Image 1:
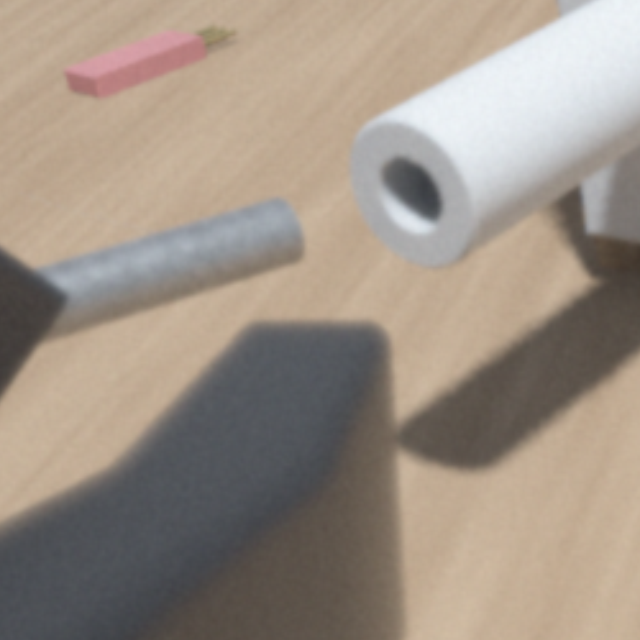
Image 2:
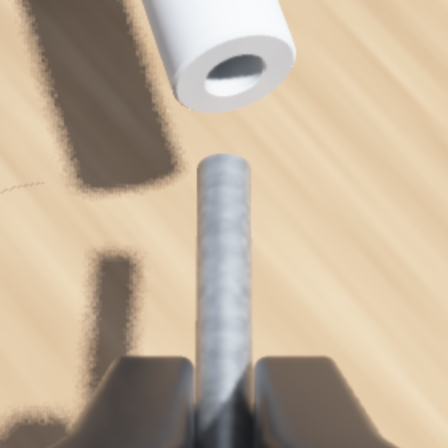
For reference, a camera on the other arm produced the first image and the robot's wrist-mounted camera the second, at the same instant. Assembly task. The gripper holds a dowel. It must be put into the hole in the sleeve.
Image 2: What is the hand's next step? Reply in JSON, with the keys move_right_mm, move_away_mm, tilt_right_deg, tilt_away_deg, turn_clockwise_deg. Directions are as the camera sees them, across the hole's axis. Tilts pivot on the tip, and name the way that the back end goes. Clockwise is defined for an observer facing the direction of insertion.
{"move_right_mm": 4.3, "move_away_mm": 1.3, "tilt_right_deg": 16, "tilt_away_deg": 7, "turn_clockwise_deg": 0}
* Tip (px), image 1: (286, 230)
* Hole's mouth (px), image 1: (410, 195)
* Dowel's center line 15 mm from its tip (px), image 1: (118, 281)
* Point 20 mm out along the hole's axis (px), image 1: (248, 291)
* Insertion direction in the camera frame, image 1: [0.53, -0.47, 0.71]
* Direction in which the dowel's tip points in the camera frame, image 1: [0.76, -0.33, 0.56]
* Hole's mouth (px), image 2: (235, 75)
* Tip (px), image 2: (223, 168)
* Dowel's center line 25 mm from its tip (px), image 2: (223, 394)
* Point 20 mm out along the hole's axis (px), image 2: (293, 240)
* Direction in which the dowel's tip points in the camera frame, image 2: [0.00, -0.94, 0.33]
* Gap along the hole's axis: 10 mm
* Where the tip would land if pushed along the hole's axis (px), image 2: (194, 83)
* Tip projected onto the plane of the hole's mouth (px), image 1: (368, 183)
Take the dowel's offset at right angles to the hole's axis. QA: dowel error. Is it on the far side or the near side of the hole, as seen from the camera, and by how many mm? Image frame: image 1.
Far side, 4 mm
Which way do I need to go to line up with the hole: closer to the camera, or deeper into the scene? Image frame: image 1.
Closer to the camera.
